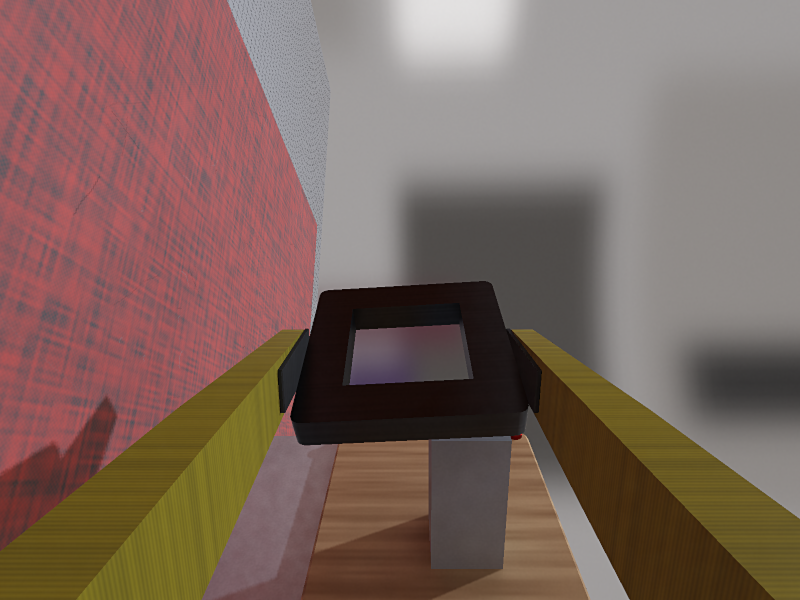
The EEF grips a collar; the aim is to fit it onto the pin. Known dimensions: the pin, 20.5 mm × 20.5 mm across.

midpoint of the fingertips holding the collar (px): [407, 345]
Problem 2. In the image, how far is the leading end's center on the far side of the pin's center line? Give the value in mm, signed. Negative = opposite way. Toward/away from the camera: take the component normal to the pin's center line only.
5
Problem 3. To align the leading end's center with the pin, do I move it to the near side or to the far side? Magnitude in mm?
5 mm to the near side
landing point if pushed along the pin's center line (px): [409, 406]
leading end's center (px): [408, 362]
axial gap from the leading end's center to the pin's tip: 14 mm
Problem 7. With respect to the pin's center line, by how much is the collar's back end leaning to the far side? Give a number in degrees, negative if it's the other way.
-16
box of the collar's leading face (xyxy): [294, 301, 528, 446]
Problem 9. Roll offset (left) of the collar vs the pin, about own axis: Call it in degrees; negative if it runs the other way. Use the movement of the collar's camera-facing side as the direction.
-1
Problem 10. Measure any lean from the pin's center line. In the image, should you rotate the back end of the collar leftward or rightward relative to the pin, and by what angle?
Rightward, 2°
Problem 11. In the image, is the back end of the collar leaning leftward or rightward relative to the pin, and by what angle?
Leftward, 2°
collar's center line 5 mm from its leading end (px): [407, 348]
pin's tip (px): [467, 418]
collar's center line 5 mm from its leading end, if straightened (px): [408, 345]
